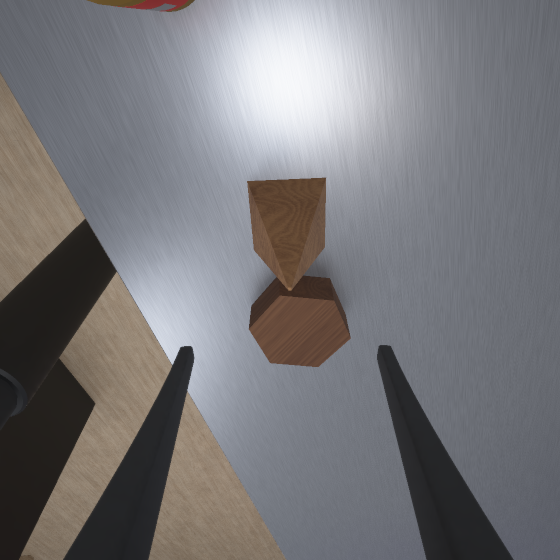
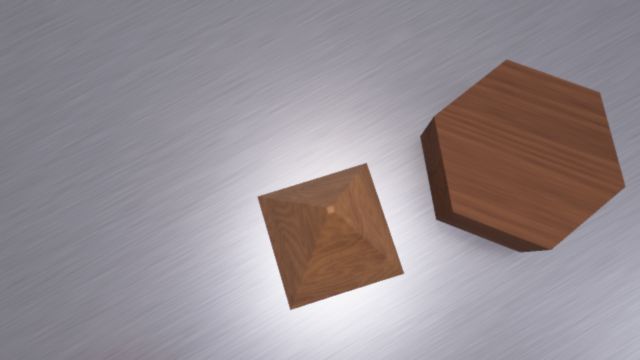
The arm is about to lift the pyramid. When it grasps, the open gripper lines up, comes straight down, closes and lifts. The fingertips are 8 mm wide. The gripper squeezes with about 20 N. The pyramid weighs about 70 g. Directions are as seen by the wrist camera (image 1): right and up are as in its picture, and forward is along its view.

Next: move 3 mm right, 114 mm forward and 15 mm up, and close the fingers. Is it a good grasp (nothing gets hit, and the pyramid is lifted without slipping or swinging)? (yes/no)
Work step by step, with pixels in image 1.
Open fingertips: (236, 297) and (338, 296)
Their height above the table: 72 mm
Way in: clear.
Between the pads: nothing. They close 13 mm to the side of it.
Answer: no
